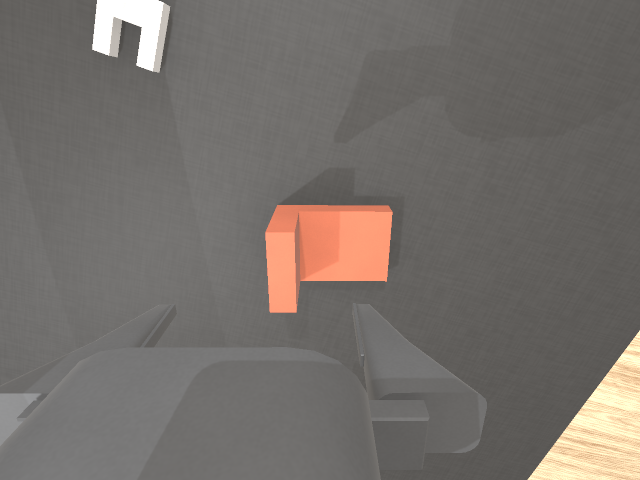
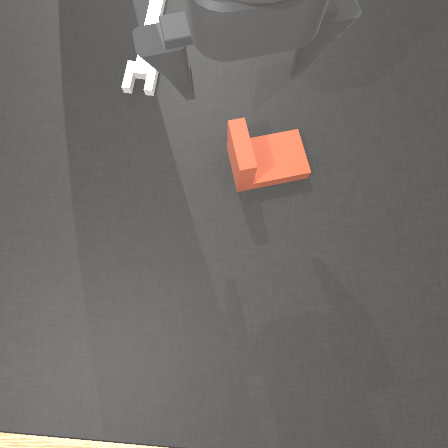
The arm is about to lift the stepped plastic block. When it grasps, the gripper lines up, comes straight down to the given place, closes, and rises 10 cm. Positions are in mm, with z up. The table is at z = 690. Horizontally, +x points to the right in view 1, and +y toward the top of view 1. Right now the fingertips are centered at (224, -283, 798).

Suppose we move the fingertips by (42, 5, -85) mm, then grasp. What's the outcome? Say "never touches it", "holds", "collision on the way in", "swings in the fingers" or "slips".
collision on the way in
